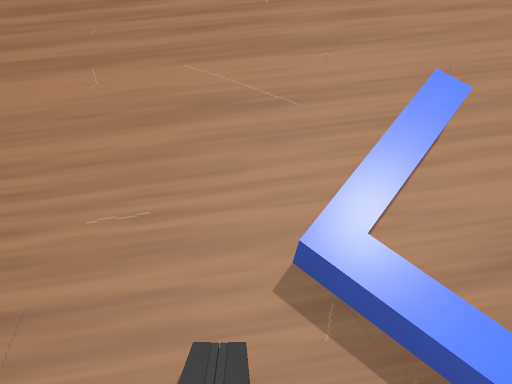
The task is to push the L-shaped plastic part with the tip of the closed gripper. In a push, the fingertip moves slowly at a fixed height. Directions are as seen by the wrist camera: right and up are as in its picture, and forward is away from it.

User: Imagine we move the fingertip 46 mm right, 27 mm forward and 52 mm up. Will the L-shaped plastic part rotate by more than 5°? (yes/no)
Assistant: yes

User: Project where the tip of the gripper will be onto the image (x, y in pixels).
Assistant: (343, 207)

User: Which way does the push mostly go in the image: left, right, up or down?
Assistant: up
